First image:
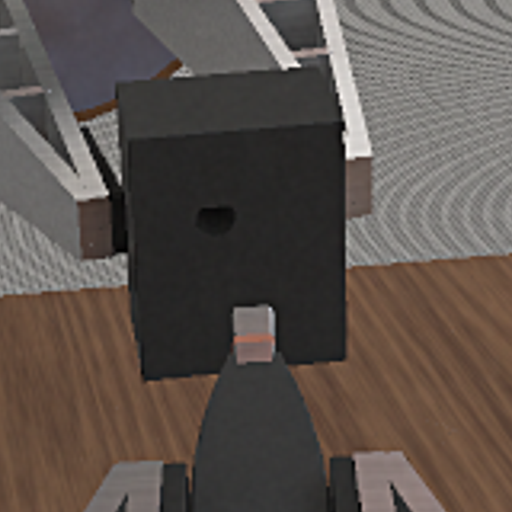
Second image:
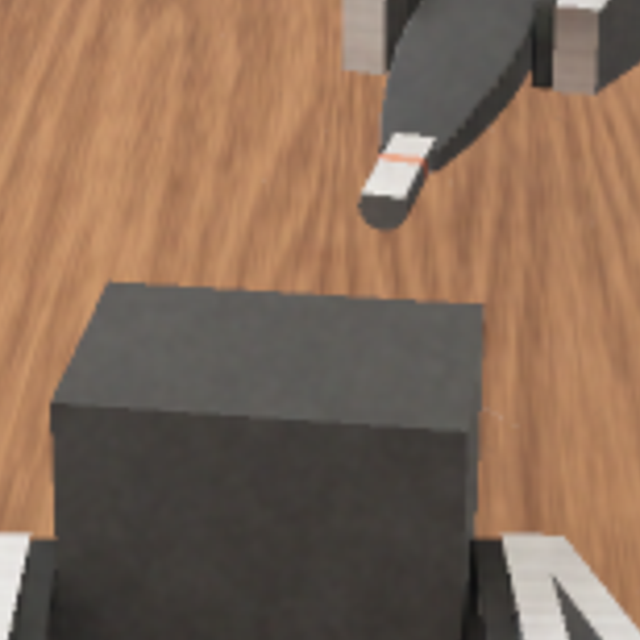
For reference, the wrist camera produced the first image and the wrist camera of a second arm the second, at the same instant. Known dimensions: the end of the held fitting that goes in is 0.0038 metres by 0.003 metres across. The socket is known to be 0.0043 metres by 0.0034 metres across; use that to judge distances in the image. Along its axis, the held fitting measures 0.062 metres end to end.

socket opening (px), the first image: (215, 218)
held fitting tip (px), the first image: (252, 316)
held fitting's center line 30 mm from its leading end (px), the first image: (259, 493)
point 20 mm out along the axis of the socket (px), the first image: (242, 307)
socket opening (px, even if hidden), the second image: (335, 441)
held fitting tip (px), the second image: (382, 208)
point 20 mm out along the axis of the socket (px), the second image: (368, 302)
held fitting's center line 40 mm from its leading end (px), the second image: (486, 13)
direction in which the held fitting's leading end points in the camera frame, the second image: [-0.27, 0.42, -0.87]
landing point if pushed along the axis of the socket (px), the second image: (337, 390)
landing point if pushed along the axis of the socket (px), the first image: (213, 187)

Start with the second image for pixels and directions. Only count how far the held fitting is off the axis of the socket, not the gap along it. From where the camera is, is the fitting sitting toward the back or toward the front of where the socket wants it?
front

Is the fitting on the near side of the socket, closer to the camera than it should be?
Yes

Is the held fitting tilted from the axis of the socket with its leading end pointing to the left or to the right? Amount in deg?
left, 7°

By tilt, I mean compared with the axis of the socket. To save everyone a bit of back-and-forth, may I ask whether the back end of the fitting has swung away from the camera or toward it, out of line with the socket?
Toward

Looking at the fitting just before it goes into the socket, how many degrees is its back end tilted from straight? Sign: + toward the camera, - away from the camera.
+4°
